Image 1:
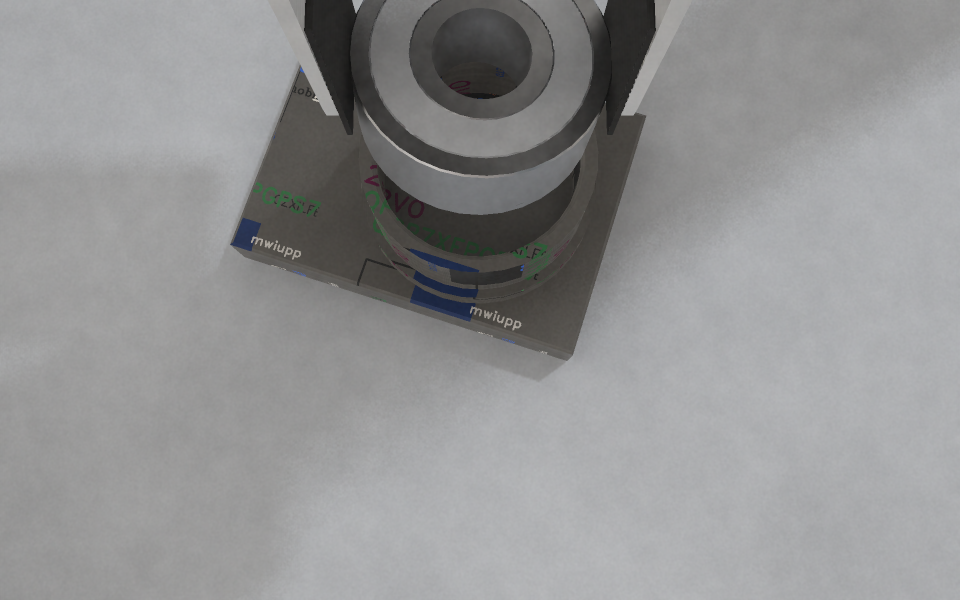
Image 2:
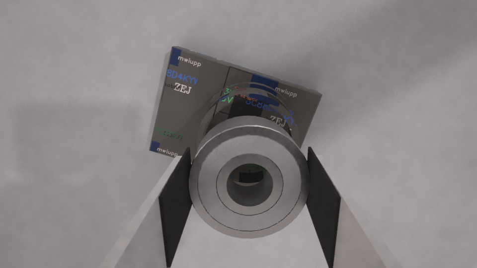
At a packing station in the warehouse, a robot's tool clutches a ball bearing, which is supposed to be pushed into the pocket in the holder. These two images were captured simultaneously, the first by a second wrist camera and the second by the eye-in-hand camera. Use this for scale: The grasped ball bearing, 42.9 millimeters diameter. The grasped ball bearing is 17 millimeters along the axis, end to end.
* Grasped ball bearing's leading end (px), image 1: [476, 102]
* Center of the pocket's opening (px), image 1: [478, 155]
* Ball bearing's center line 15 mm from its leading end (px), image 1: [481, 60]
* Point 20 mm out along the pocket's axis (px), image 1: [478, 118]
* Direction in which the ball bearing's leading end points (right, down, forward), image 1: [-0.06, 0.24, 0.97]
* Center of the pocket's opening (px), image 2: [248, 144]
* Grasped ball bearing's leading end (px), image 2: [247, 167]
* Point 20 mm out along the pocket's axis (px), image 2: [248, 160]
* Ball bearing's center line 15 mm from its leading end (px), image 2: [249, 182]
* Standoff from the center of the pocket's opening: 27.6 mm
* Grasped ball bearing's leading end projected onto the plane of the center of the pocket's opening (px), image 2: [247, 144]
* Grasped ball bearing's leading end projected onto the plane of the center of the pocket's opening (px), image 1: [477, 155]
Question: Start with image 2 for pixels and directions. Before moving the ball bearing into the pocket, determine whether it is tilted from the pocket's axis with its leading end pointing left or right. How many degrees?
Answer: Left, 3 deg
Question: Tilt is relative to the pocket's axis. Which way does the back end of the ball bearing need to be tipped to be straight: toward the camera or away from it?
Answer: The back end needs to be tipped away from the camera.
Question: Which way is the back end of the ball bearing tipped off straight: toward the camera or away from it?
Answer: The back end is tipped toward the camera.
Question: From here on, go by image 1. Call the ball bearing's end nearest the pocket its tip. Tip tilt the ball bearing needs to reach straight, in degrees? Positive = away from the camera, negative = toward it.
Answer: +3°
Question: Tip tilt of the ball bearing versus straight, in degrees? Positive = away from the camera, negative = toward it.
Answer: -3°
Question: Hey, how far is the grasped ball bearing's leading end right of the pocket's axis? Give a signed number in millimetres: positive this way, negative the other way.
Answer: -0.3
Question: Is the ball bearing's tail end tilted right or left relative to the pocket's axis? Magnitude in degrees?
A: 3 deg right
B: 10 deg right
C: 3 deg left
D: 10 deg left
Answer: A
